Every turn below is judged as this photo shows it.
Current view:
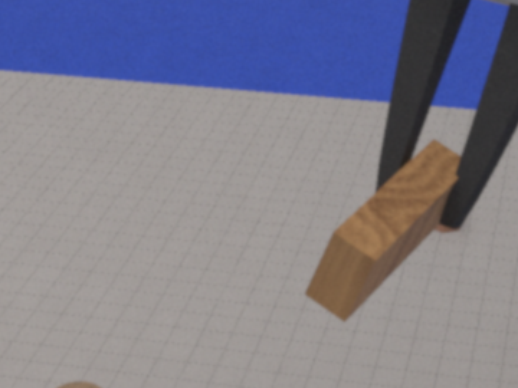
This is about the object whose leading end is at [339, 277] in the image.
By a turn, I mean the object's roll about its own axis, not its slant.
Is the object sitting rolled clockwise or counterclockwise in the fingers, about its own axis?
Clockwise
